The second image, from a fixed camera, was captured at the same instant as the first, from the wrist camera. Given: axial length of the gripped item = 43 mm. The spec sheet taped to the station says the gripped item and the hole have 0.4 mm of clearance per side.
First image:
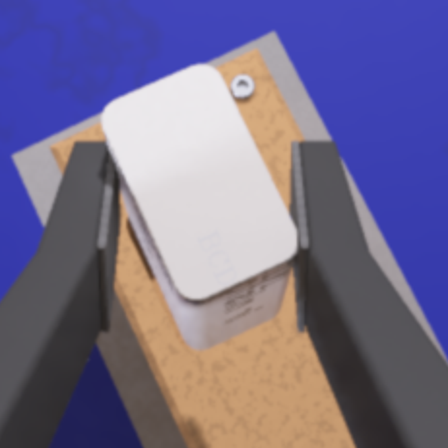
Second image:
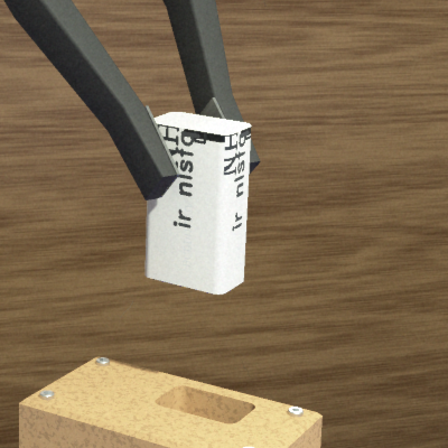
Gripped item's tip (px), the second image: (194, 278)
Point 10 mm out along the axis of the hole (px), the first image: (192, 254)
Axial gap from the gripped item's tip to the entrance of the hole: 35.3 mm
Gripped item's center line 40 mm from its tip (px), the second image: (199, 133)
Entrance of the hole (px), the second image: (205, 404)
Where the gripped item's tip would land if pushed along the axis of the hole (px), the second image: (190, 401)
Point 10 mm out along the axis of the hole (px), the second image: (206, 369)
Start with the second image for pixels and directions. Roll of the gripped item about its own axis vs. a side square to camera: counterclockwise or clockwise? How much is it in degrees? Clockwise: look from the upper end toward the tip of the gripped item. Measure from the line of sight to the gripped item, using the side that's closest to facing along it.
Clockwise, 29.2°
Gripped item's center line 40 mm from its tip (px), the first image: (199, 185)
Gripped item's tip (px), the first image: (202, 253)
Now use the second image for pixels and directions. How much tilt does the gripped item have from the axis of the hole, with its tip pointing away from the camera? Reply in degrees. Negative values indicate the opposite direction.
2.3
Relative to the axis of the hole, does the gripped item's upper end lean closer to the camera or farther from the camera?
Closer
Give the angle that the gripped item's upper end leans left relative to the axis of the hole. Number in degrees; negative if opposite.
-0.2
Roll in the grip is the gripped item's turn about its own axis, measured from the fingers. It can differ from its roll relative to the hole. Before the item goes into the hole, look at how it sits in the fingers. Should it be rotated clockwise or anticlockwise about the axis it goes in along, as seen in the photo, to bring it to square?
It should be rotated clockwise.
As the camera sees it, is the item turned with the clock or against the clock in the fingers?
against
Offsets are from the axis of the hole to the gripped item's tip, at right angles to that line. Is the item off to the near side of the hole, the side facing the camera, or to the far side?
far
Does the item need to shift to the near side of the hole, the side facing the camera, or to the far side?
near
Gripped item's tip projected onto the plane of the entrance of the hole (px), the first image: (209, 286)
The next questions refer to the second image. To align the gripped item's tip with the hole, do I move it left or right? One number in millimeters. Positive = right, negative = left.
4.1
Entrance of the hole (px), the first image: (194, 263)
